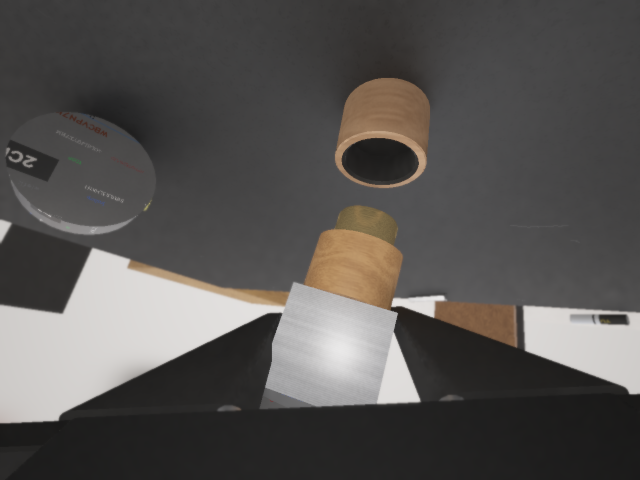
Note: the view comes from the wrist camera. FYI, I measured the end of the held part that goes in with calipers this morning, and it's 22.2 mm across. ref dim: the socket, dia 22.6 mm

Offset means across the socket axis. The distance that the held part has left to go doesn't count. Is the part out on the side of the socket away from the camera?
Yes
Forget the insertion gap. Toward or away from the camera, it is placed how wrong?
Too far away from the camera
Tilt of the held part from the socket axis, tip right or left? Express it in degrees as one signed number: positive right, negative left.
8
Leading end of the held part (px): (368, 220)
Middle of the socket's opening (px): (379, 164)
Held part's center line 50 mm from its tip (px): (328, 357)
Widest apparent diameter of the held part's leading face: 57 px
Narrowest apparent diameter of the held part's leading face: 24 px
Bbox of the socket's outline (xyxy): [344, 140, 415, 183]
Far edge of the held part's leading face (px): (367, 231)
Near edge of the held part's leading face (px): (370, 207)
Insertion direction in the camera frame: [0.17, -0.94, 0.31]
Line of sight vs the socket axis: 54 degrees
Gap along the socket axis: 11.4 mm
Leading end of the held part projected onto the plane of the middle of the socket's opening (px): (372, 193)
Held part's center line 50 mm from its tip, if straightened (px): (349, 362)
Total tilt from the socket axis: 8 degrees
